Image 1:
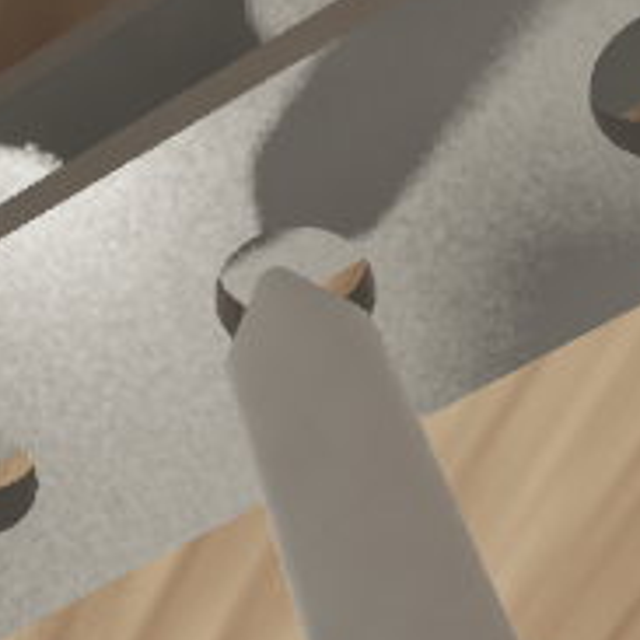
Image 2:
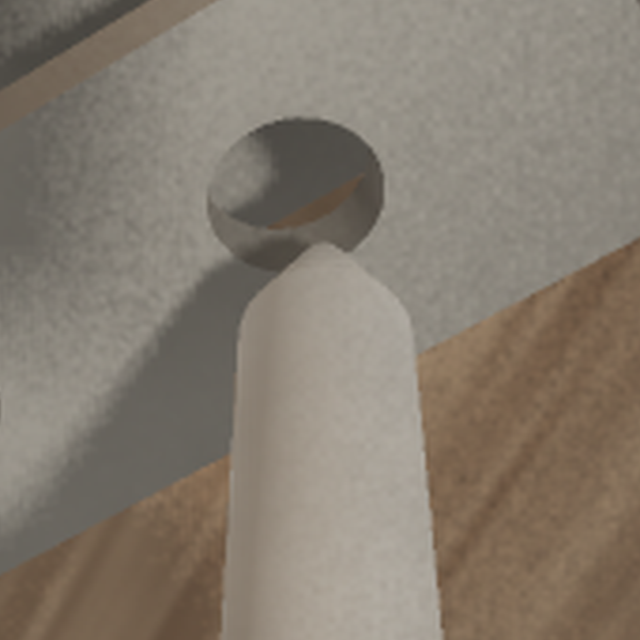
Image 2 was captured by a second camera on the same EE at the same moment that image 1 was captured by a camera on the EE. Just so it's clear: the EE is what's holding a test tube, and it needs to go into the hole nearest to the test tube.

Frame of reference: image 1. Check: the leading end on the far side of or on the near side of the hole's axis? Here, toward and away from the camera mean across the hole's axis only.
Near side
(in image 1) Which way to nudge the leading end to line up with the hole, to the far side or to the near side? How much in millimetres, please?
3.8 mm to the far side
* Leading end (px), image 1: (275, 282)
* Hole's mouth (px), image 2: (295, 196)
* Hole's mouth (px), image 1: (295, 295)
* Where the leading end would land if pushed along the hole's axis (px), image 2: (316, 237)
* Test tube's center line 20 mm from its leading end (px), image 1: (332, 435)
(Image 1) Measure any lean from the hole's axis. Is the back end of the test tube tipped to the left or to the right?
right
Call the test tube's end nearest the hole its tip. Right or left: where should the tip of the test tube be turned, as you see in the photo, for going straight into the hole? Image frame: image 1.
right
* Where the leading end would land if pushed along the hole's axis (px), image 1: (273, 259)
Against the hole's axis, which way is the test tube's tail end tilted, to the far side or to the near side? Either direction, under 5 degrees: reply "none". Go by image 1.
none
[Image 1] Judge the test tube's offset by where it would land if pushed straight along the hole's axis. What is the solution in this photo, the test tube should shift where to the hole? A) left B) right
B
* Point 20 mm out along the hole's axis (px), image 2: (341, 345)
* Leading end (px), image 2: (323, 260)
